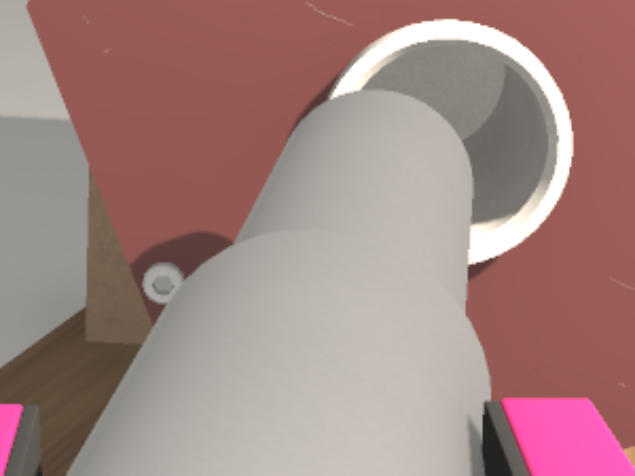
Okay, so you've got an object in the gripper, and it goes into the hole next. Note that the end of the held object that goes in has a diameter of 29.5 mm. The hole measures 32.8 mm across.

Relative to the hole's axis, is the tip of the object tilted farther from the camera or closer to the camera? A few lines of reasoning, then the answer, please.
Tip at [375, 180]
50 mm back along its center line: [342, 297]
If it were straight, that would be at [393, 300]
The difference has a component of 13.4 px closer to the camera
At about 7.78 px/mm, that's 13.4 / 7.78 = 1.7 mm
Its tail end leans asin(1.7 / 50) = 2° that way, so its tip points farther from the camera
Answer: Farther

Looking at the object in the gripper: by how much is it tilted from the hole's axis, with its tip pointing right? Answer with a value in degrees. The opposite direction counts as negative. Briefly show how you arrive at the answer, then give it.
Tip at [375, 180]
50 mm back along its center line: [342, 297]
If it were straight, that would be at [393, 300]
The difference has a component of 48.7 px left
At about 8.27 px/mm, that's 48.7 / 8.27 = 5.9 mm
Its tail end leans asin(5.9 / 50) = 7° that way, so its tip points right
Answer: 7

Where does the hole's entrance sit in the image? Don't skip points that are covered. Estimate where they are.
[445, 148]

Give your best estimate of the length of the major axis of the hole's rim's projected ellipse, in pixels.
207 px

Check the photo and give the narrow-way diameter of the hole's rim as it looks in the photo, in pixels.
196 px

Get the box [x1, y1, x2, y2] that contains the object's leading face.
[294, 99, 459, 258]

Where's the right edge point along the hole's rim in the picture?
[547, 125]

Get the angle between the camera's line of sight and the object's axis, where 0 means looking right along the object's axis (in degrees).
17°

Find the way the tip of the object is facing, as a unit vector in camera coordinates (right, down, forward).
[0.18, -0.23, 0.96]

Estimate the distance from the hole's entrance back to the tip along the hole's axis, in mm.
10.6 mm

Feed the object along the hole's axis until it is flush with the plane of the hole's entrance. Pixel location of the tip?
[373, 160]

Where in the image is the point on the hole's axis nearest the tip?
[451, 167]
